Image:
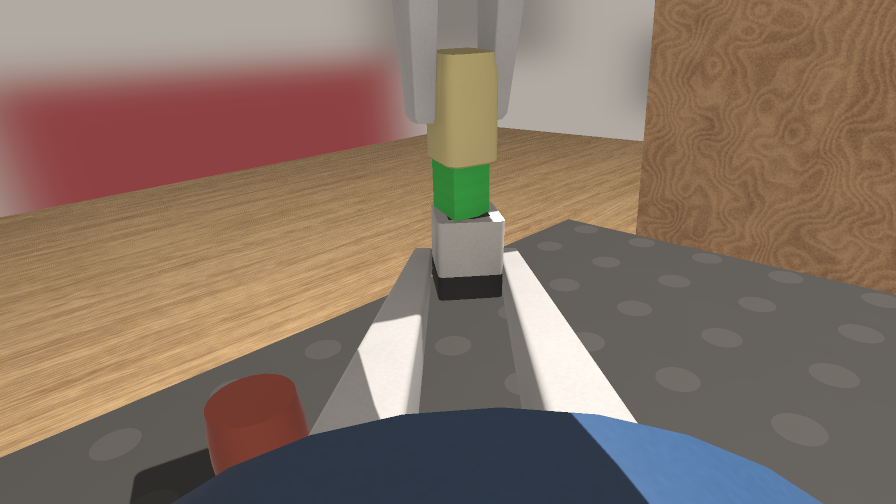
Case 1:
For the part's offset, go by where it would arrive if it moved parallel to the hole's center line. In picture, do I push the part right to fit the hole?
Yes

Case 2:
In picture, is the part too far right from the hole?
No

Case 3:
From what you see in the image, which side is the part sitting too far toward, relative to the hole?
The left

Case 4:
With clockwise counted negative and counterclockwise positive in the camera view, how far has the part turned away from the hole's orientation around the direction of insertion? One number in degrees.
+19°

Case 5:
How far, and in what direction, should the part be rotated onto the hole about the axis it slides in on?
19 degrees clockwise

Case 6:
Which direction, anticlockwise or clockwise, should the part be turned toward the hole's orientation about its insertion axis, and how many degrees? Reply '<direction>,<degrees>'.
clockwise,19

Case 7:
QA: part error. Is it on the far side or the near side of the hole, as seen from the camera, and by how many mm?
Near side, 2 mm

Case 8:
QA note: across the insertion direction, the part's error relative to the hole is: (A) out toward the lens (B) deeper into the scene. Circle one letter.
A

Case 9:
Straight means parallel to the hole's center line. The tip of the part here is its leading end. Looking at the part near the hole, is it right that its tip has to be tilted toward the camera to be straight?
Yes

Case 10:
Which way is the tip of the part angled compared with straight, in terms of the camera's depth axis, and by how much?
Away from the camera, 5°
